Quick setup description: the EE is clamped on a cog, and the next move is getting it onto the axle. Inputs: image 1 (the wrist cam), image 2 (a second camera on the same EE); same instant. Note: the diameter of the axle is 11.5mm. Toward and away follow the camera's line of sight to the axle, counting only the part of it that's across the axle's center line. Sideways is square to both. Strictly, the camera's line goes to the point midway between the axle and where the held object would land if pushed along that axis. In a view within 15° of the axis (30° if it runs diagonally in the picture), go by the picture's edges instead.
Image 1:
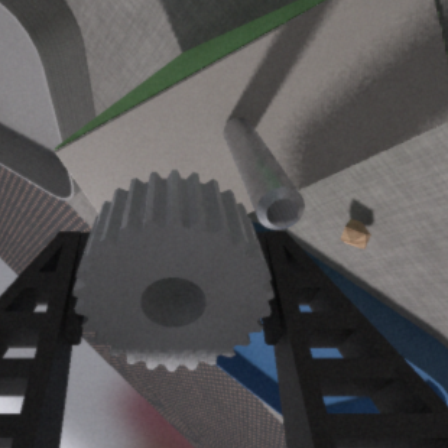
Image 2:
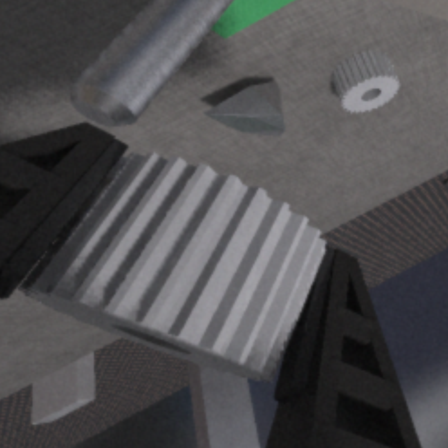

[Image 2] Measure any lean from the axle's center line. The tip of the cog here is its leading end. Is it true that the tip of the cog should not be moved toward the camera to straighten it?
No
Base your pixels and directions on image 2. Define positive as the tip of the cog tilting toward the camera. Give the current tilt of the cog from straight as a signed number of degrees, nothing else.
-2
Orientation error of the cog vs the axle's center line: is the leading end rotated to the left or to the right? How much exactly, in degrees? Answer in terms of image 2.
0°
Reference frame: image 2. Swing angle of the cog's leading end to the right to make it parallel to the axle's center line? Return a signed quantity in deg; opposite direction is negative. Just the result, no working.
0
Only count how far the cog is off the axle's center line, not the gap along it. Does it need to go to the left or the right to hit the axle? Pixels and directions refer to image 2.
left
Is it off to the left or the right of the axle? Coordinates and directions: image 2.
right
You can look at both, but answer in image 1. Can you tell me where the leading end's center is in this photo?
(172,243)
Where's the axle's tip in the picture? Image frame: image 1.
(282,213)
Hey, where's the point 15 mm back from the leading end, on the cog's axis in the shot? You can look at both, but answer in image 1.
(173,288)
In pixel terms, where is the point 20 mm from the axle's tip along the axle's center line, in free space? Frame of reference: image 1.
(310,263)
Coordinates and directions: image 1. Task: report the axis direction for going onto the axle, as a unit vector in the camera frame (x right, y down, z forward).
[0.00, -0.44, 0.90]
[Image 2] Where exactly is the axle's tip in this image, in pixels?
(94,114)
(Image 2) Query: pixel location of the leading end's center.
(223,212)
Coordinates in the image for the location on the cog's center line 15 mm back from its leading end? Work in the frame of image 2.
(168,308)
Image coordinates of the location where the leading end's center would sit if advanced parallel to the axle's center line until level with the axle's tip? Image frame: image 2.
(241,181)
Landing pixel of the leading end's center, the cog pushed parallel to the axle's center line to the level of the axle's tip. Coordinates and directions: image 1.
(172,230)
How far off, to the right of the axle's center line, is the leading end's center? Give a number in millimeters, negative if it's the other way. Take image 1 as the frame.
-26
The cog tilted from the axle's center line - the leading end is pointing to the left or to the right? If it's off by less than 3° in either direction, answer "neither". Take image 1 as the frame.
neither
